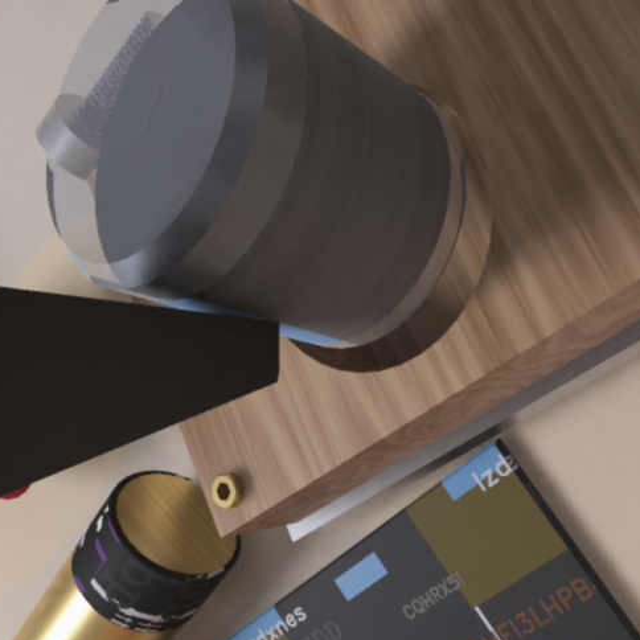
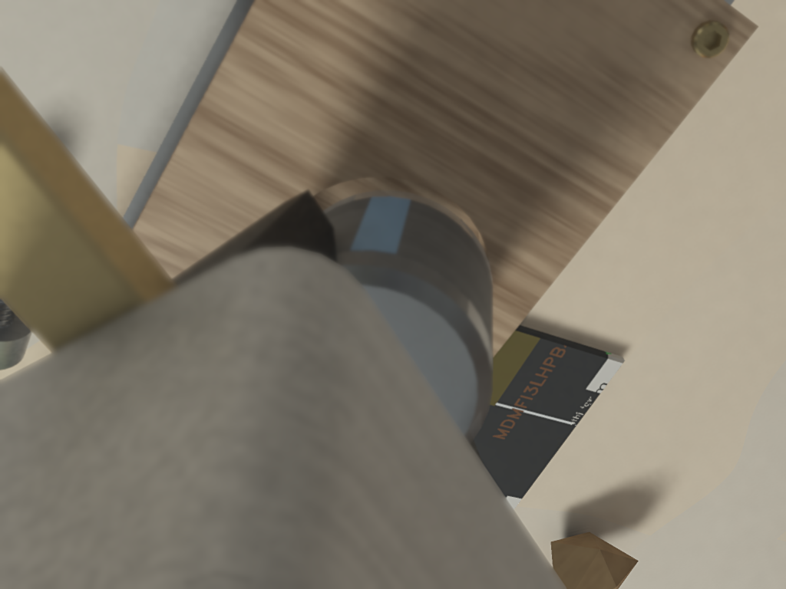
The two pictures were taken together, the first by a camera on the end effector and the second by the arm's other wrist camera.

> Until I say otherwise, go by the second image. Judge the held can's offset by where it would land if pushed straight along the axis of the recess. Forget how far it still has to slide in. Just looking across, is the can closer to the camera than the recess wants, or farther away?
closer

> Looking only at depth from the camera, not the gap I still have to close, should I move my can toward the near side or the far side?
Toward the far side.

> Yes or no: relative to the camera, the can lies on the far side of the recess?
No

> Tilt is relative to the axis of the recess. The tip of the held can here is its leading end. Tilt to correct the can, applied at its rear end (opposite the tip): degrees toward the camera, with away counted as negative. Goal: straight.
-5°

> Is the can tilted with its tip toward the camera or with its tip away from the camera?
It's tilted 5° with its tip away from the camera.

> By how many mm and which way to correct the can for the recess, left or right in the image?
2.3 mm left

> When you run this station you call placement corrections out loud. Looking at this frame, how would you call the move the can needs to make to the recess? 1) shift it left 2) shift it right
1

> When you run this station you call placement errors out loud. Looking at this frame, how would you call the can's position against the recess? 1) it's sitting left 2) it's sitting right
2

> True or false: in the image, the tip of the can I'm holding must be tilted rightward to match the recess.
False

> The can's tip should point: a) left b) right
a
